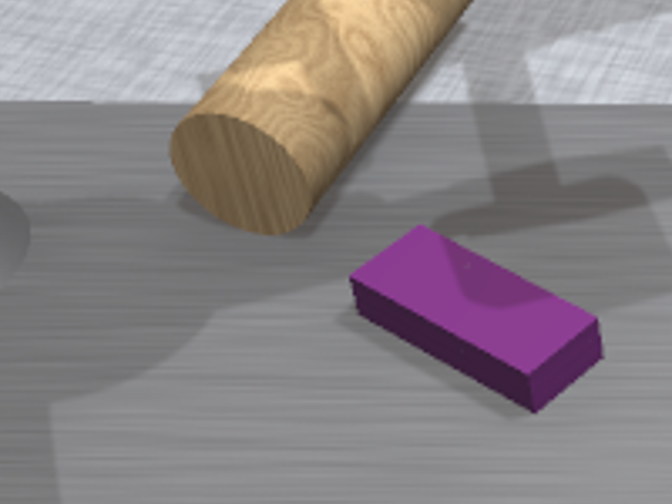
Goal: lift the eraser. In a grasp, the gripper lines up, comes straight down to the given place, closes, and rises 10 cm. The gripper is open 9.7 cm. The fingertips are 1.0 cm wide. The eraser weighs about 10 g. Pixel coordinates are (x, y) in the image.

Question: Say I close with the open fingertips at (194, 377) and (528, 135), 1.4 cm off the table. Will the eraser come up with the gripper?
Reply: No
